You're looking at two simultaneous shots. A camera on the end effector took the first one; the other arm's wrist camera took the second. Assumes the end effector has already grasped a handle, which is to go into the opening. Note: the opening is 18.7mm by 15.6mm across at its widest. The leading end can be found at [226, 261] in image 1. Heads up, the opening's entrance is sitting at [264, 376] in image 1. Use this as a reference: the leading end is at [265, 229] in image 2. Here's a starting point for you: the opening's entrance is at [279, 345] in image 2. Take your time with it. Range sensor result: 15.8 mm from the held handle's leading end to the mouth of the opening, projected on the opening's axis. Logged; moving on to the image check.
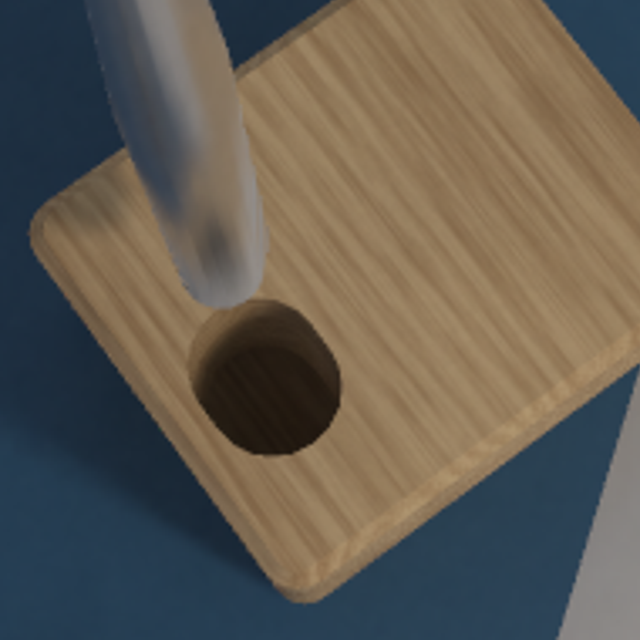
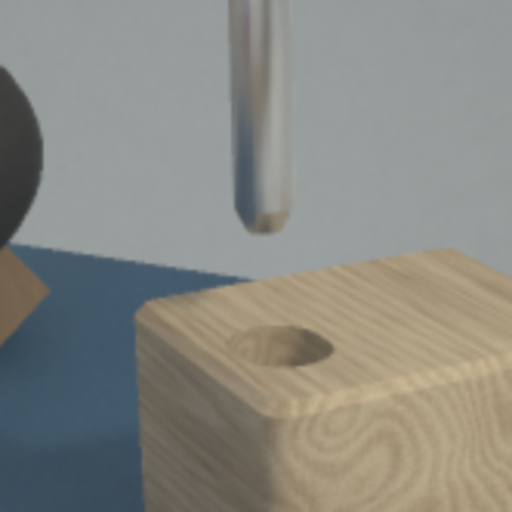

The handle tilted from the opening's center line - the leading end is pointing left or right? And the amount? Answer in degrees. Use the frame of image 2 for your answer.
Right, 1°

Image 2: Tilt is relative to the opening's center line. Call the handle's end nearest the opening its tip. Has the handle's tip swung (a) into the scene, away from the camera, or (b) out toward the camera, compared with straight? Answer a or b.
b

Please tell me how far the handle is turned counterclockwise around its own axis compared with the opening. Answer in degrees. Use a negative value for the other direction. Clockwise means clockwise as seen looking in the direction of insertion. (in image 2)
-42

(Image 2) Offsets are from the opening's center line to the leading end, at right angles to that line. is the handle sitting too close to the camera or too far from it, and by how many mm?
too far from the camera, 11 mm

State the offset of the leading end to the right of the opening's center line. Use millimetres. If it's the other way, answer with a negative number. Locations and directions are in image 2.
-2

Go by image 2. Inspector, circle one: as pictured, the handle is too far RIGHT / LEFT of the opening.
Left
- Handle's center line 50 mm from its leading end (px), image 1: [179, 109]
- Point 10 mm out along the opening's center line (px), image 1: [261, 363]
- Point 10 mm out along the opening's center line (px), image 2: [278, 285]
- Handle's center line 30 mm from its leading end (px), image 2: [261, 41]
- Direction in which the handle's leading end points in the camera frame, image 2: [0.00, 0.94, 0.33]
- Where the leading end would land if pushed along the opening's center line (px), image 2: [267, 322]
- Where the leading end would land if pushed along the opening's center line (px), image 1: [233, 289]

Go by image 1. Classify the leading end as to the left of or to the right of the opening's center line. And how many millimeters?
Left, 4 mm

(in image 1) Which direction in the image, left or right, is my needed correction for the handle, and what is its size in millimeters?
Right, 4 mm
